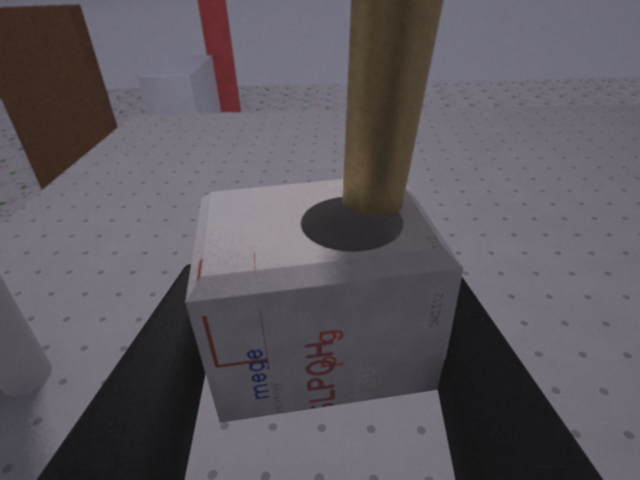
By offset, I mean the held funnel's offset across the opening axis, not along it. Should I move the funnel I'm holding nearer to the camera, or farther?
I should move it nearer.
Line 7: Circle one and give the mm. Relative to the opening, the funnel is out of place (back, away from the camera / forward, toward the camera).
Back, away from the camera, 5.1 mm
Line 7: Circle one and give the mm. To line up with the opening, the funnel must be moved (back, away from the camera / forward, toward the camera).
Forward, toward the camera, 5.1 mm
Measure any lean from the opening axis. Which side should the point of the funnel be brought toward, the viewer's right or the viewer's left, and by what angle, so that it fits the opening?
The viewer's right, 4.2°
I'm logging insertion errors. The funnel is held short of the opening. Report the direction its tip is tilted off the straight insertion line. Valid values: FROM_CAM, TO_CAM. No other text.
TO_CAM
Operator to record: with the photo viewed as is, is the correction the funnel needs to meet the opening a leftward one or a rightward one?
Leftward
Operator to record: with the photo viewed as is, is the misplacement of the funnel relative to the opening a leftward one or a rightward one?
Rightward
